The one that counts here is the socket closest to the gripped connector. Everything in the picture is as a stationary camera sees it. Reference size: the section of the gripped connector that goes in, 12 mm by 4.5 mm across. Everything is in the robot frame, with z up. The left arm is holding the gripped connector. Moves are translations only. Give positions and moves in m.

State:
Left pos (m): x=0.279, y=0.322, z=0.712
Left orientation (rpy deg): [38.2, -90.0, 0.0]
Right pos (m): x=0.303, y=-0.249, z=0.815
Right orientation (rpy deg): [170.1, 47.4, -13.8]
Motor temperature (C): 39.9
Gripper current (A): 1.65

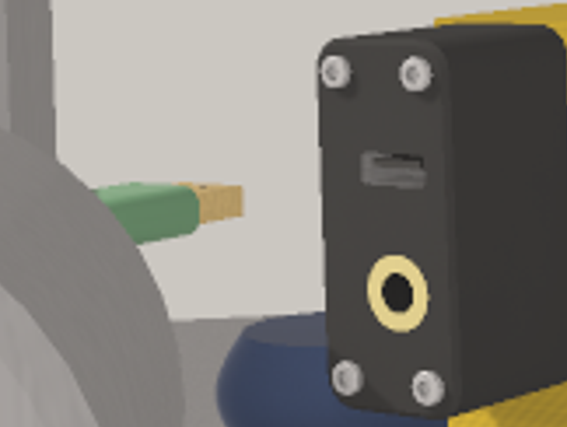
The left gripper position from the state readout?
x=0.279, y=0.322, z=0.712
